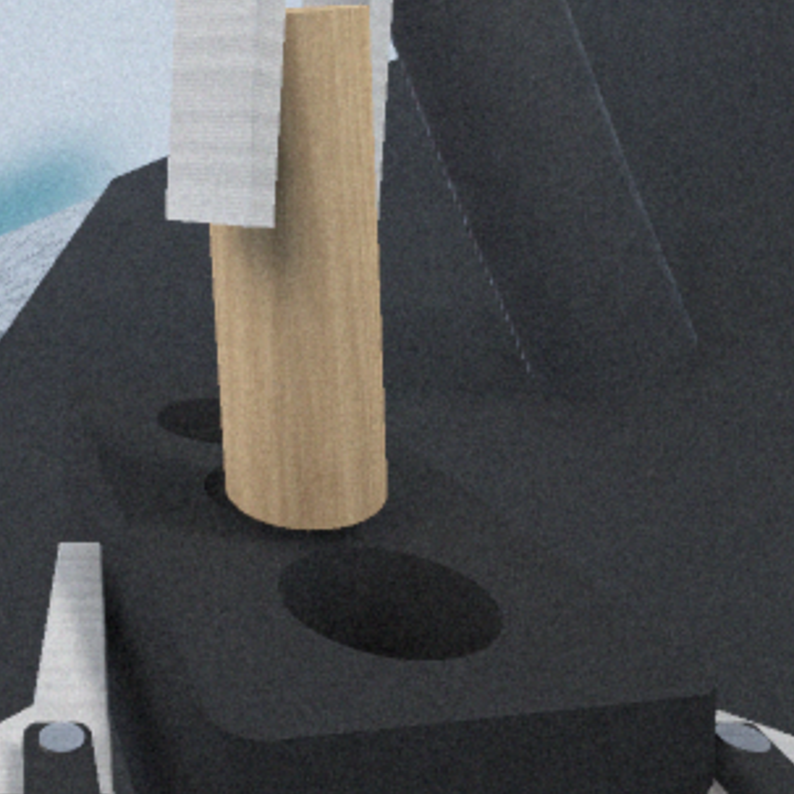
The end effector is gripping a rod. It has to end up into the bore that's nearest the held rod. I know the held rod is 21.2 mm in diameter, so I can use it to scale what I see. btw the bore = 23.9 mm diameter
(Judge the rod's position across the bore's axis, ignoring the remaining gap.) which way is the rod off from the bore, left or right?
right

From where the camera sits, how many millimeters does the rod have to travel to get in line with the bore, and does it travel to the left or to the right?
2 mm, to the left

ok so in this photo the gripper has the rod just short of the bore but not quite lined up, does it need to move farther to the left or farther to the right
farther to the left

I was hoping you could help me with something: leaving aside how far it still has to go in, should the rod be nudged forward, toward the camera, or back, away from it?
back

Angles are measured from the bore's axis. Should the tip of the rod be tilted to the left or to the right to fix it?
The tip should be tilted to the left.

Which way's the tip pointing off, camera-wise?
Away from the camera.
